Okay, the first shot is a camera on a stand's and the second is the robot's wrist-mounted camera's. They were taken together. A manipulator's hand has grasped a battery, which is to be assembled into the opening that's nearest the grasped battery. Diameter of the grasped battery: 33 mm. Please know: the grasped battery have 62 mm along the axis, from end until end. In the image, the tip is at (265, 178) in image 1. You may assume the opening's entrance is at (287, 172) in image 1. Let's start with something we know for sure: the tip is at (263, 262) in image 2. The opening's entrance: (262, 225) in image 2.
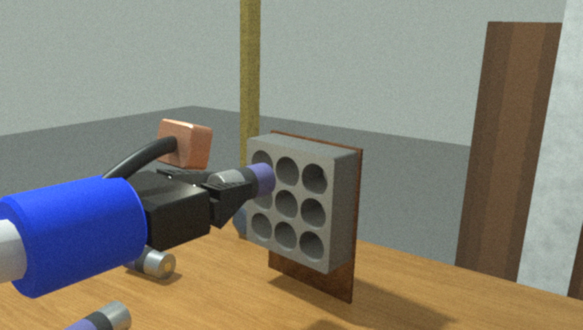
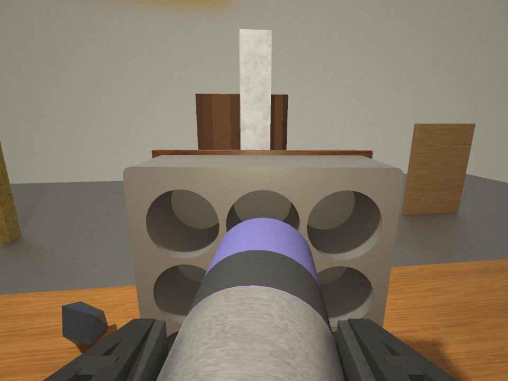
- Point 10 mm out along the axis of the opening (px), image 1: (280, 173)
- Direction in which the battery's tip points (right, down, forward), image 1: [0.70, -0.18, 0.69]
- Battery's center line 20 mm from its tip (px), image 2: (260, 299)
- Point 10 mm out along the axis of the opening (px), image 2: (263, 234)
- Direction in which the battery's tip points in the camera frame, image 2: [0.08, -0.25, 0.97]
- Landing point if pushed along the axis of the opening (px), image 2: (262, 225)
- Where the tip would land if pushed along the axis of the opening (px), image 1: (287, 172)
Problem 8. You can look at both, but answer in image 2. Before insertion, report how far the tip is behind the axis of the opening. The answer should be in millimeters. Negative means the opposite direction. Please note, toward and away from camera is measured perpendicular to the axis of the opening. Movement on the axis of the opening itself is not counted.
0
